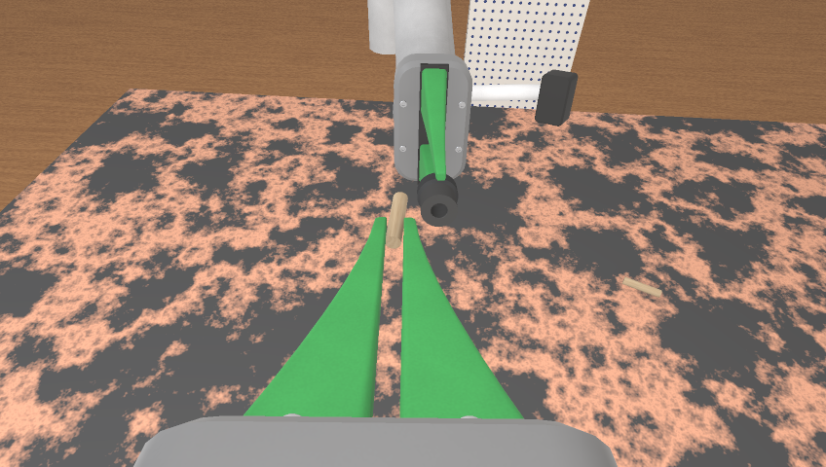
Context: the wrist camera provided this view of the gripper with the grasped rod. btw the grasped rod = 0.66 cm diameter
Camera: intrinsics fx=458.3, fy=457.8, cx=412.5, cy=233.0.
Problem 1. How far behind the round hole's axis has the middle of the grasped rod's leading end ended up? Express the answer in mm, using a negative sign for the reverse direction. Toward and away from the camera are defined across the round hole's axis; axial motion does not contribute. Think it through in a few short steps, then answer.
Tip at (400, 197), round hole at (439, 211)
Gap along the axis ≈ 23.6 mm
Pushed straight in, it lands at (401, 174)
Its miss has a component of 38.1 px toward the viewer
Scale that way ≈ 1.76 px/mm
Offset = 38.1 / 1.76 = 21.6 mm
So: -21.6
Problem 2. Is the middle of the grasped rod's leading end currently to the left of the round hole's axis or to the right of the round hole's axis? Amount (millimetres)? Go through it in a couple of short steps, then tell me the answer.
Tip at (400, 197), round hole at (439, 211)
Gap along the axis ≈ 23.6 mm
Pushed straight in, it lands at (401, 174)
Its miss has a component of 36.3 px to the left
Scale that way ≈ 1.99 px/mm
Offset = 36.3 / 1.99 = 18.2 mm
So: 18.2 mm left
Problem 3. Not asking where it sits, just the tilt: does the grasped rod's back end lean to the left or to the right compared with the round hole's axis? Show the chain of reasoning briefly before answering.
Tip at (400, 197)
20 mm back along its center line: (395, 226)
If it were straight, that would be at (399, 221)
The difference has a component of 4.5 px to the left
At about 2.43 px/mm, that's 4.5 / 2.43 = 1.9 mm
Its back end leans asin(1.9 / 20) = 5° that way, so its tip points to the right
So: left
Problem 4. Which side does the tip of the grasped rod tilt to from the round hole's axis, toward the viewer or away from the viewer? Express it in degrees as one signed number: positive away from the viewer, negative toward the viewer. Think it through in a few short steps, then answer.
Tip at (400, 197)
20 mm back along its center line: (395, 226)
If it were straight, that would be at (399, 221)
The difference has a component of 5.3 px away from the viewer
At about 2.06 px/mm, that's 5.3 / 2.06 = 2.6 mm
Its back end leans asin(2.6 / 20) = 7° that way, so its tip points toward the viewer
So: -7
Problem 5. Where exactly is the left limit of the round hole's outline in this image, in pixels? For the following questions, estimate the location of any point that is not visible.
(430, 211)
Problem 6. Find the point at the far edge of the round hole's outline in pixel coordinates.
(439, 218)
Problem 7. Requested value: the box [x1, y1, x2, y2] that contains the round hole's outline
[431, 204, 447, 218]
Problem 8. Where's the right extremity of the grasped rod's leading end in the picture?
(407, 198)
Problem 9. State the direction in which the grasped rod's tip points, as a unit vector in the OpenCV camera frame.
[0.08, -0.65, 0.75]
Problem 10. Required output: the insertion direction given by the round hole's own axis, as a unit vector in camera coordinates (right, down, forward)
[-0.01, -0.55, 0.84]
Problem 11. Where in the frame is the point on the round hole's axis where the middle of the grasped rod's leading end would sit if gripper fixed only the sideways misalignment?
(441, 236)
